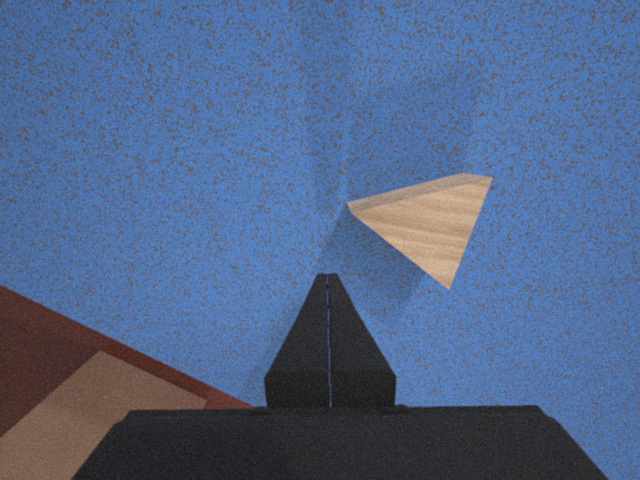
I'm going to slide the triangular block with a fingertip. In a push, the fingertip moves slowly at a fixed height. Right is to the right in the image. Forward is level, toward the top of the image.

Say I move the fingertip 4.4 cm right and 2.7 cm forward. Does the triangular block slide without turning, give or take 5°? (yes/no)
yes
